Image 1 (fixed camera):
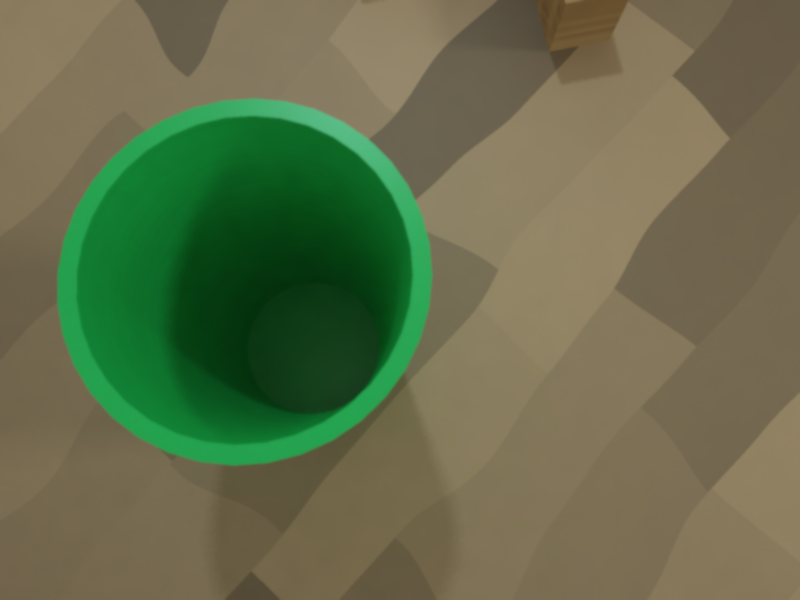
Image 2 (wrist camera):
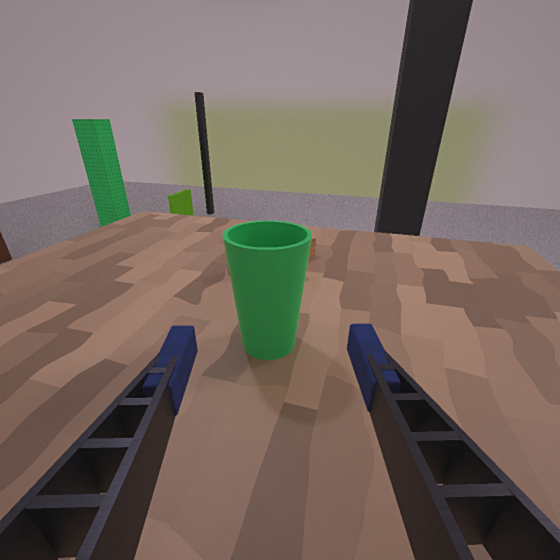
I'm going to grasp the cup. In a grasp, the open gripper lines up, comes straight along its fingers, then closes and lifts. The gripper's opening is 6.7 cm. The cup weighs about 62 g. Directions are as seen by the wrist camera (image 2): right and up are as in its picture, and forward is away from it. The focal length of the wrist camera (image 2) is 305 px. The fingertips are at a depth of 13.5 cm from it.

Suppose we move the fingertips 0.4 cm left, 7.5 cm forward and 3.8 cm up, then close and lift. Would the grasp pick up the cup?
No.

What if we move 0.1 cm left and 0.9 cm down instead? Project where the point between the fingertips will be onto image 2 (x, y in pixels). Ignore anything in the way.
(271, 359)

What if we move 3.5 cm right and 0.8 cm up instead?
(351, 319)
